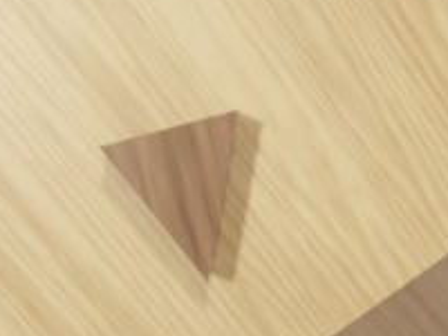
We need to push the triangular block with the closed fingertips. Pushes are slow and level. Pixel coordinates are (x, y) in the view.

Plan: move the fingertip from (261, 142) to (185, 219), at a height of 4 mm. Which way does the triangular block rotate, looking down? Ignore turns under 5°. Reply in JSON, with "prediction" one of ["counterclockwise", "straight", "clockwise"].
{"prediction": "clockwise"}
